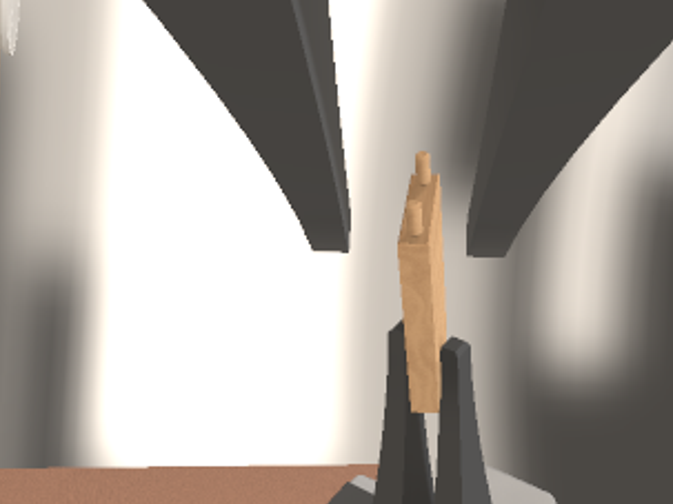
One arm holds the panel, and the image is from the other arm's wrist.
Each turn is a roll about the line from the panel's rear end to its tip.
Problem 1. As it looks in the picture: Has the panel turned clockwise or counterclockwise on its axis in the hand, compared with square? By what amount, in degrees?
26° counterclockwise
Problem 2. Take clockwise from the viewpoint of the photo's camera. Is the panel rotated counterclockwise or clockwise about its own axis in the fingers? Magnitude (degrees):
26° counterclockwise
